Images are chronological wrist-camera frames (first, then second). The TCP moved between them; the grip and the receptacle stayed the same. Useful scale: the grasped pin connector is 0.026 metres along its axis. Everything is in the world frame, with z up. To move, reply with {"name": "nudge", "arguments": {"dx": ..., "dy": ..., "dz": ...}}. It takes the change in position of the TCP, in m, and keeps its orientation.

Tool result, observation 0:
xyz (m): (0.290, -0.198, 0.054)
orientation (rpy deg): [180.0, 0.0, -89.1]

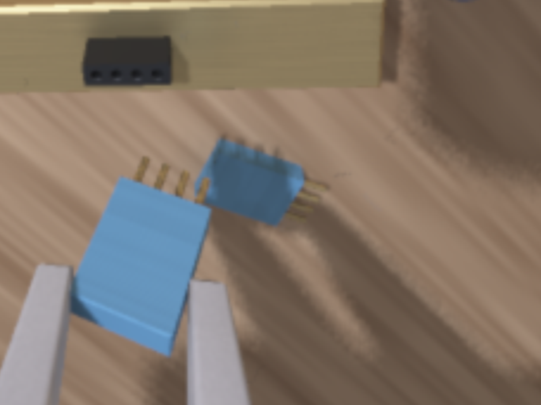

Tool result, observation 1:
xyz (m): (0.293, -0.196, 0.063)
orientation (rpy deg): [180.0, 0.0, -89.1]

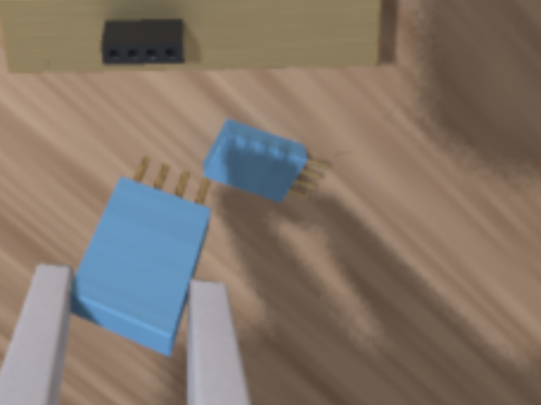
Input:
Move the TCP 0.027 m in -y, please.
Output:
{"name": "nudge", "arguments": {"dx": 0.000, "dy": -0.027, "dz": 0.000}}
